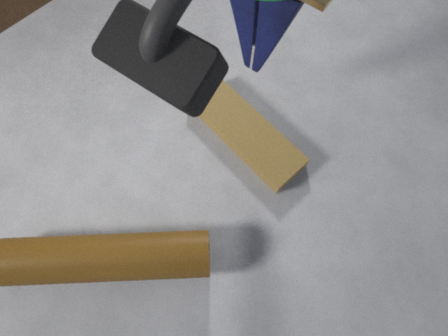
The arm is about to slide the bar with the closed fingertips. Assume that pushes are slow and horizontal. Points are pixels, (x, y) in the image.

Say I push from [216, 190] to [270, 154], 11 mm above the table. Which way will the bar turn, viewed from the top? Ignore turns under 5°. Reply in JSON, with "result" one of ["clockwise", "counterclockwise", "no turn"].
{"result": "counterclockwise"}
